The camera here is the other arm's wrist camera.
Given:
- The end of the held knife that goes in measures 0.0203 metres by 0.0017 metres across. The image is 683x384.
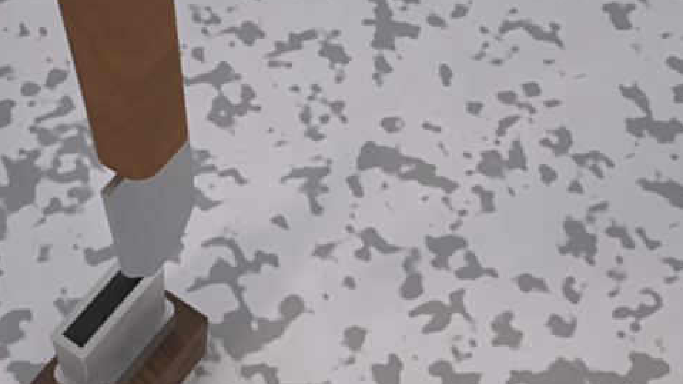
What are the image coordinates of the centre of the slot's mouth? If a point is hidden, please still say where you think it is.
(107, 300)
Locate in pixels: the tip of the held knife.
(163, 260)
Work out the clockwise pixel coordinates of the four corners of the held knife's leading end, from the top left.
(174, 245), (178, 247), (153, 276), (149, 274)
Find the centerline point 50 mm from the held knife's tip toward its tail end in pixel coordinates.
(128, 60)
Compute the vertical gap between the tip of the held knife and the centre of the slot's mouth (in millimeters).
19.1 mm
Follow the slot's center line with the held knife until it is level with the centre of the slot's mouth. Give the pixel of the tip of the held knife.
(166, 306)
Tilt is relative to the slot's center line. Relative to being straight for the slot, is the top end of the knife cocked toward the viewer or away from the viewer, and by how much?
Away from the viewer, 3°
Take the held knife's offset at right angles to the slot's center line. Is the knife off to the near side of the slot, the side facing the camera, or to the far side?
near
